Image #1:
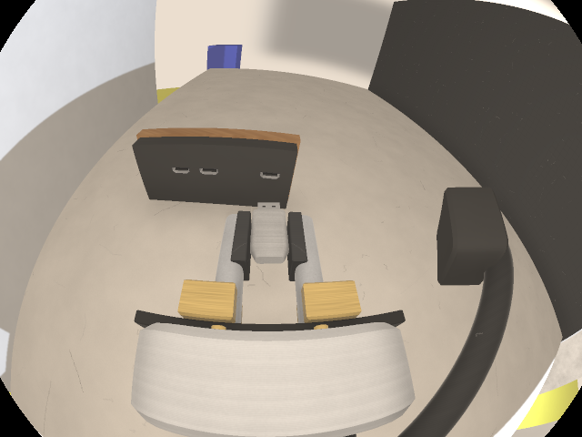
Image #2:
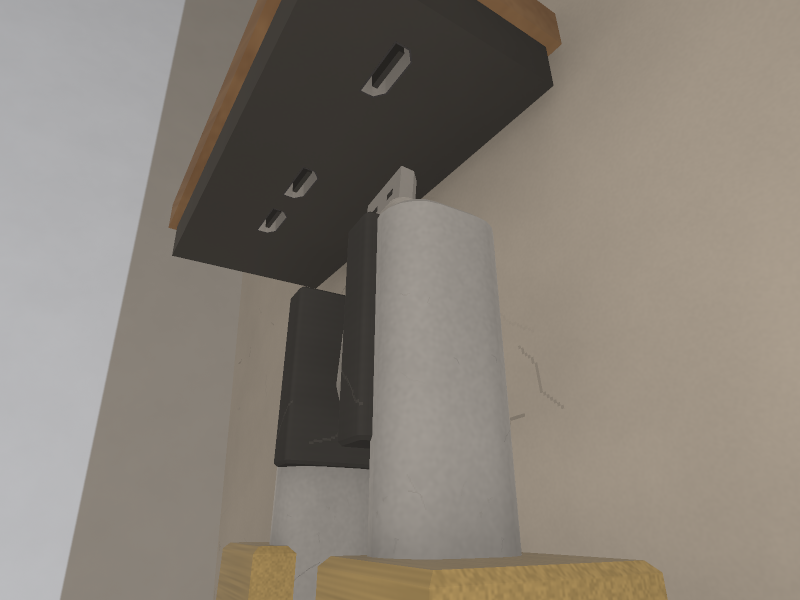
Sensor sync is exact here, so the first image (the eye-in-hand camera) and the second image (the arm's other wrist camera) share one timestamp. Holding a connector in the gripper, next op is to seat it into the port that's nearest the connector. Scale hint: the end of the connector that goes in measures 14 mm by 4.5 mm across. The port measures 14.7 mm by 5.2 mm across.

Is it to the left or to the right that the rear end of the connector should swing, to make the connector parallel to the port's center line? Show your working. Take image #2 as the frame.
Leading end at (393, 190)
10 mm back along its center line: (390, 231)
If it were straight, that would be at (395, 234)
The difference has a component of 4.7 px to the left
At about 5.3 px/mm, that's 4.7 / 5.3 = 0.9 mm
Its rear end leans asin(0.9 / 10) = 5° that way, so its leading end points to the right
=> Right
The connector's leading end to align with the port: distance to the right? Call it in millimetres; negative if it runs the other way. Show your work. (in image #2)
Leading end at (393, 190), port at (387, 73)
Gap along the axis ≈ 30.8 mm
Pushed straight in, it lands at (390, 75)
Its miss has a component of 3.1 px to the right
Scale that way ≈ 4.51 px/mm
Offset = 3.1 / 4.51 = 0.7 mm
=> -0.7
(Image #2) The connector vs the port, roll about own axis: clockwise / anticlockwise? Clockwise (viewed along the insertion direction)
Anticlockwise
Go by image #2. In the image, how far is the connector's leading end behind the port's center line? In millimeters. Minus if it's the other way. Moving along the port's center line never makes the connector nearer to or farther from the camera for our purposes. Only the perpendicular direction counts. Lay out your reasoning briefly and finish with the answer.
Image #2: leading end at (393, 190), port at (387, 73)
Image #1: leading end at (268, 204), port at (269, 175)
Let g be the gap along the axis, d the offset away from image #2's camera, and s the offset to the right in image #2
s ≈ 0.7 mm
In image #2 it looks 21.0 mm out along the axis: 0.67 g + 0.74 d = 21.0
In image #1 it looks -0.1 mm across the axis (right is positive): -0.87 d + 0.5 s = -0.1
Solving: g = 30.8 mm, d = 0.5 mm
=> 0.5
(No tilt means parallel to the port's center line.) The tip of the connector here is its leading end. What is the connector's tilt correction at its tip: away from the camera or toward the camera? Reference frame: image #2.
The tip needs 4° toward the camera.
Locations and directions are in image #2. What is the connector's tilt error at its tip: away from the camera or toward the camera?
The tip is off by 4° away from the camera.
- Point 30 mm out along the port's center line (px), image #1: (268, 203)
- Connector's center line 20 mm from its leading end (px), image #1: (269, 226)
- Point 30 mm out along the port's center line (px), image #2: (390, 185)
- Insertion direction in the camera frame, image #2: [-0.03, -0.92, 0.40]
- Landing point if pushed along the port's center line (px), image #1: (269, 176)
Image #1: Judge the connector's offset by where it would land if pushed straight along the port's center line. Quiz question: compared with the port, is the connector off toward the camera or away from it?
Away from it
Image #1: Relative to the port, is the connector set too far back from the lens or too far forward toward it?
Too far back from the lens, 0.8 mm.
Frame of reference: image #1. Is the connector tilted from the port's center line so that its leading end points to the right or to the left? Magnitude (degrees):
1° left
